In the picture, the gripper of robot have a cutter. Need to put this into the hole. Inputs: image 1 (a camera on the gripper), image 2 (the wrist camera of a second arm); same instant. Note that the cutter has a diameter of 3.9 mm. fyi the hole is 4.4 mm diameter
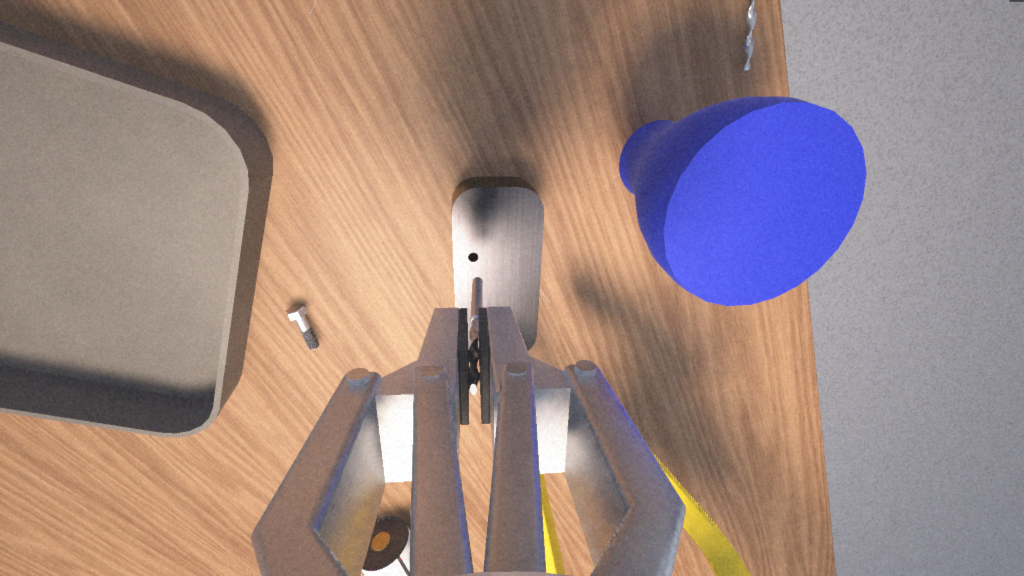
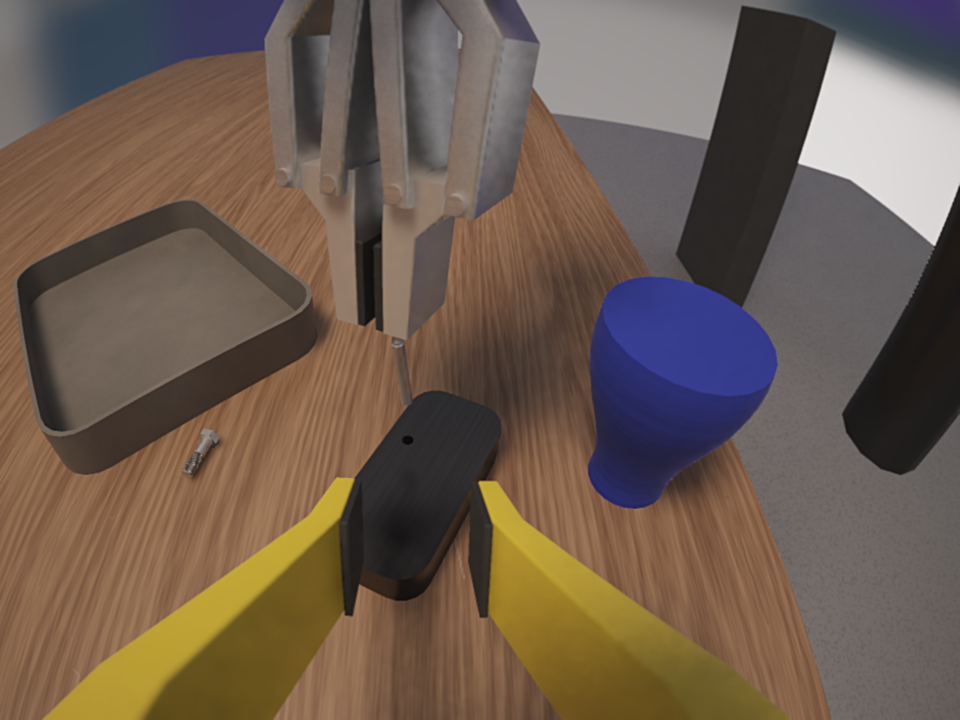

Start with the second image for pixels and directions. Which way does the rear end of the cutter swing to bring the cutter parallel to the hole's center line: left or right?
Right

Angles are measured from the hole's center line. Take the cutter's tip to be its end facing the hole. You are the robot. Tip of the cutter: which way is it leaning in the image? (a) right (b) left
a
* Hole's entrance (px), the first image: (473, 257)
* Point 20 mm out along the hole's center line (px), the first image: (476, 278)
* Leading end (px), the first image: (477, 280)
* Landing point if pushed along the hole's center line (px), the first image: (474, 258)
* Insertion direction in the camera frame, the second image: [-0.09, 0.75, 0.65]
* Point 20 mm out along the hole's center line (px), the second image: (406, 402)
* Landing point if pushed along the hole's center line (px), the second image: (408, 442)
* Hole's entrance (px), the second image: (407, 440)

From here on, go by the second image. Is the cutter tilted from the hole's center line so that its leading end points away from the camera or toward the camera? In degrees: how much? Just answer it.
1° away

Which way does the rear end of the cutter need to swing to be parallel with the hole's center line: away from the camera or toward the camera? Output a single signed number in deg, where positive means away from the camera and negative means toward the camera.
1
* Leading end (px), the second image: (407, 402)
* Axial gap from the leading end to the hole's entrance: 20.9 mm
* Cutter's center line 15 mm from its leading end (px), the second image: (401, 369)
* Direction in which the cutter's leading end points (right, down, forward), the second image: [0.01, 0.74, 0.67]

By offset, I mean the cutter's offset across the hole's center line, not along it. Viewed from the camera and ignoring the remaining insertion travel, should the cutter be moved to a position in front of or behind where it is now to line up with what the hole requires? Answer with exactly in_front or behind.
behind

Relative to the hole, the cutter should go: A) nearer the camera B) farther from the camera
B
